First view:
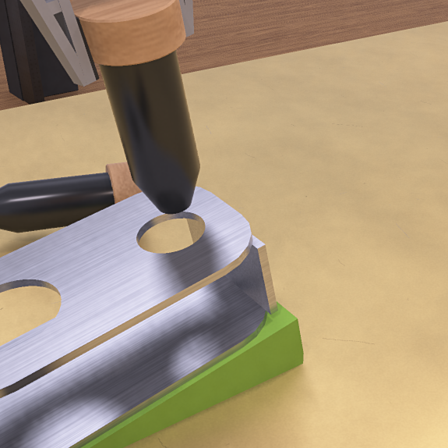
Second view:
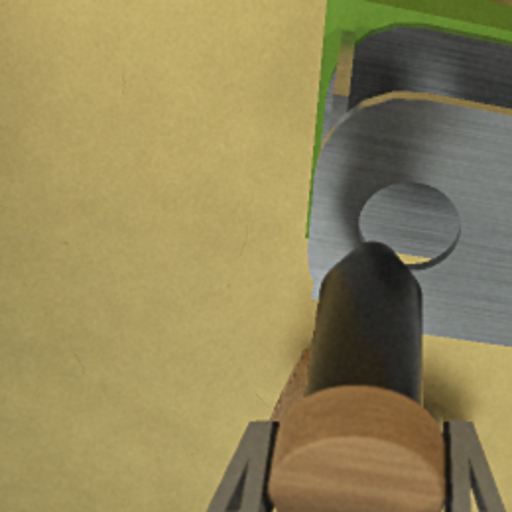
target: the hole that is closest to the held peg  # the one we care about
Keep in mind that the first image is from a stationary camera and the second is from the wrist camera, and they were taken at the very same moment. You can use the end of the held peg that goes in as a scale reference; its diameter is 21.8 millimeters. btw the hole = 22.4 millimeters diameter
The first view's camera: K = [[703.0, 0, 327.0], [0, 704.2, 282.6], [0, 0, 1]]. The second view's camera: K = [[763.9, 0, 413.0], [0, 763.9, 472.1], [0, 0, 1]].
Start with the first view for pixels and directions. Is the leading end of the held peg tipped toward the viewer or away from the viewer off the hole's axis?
Away

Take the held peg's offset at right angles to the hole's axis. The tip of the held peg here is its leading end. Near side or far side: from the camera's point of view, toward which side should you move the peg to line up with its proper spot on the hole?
Near side

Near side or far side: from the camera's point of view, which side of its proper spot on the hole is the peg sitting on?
Far side

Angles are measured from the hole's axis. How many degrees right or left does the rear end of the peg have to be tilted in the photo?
2° left.

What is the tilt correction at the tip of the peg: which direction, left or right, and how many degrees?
Right, 2°

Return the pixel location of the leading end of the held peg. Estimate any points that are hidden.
[174, 203]

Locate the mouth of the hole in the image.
[170, 231]

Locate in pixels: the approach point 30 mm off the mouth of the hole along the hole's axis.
[146, 150]

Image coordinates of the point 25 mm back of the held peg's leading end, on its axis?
[157, 137]

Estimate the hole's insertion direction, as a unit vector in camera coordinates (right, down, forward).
[0.10, 0.75, 0.65]

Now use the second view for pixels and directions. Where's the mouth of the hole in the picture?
[409, 229]

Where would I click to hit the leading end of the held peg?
[373, 263]

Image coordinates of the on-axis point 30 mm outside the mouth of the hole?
[408, 320]

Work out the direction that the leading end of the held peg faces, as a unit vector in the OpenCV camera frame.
[0.01, -0.76, 0.65]

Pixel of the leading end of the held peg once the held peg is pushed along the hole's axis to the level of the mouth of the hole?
[374, 253]

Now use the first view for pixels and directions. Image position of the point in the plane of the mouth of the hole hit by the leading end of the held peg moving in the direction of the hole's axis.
[177, 213]

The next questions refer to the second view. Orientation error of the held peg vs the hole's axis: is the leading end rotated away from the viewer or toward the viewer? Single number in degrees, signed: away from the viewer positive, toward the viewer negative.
+3

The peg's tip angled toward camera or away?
away
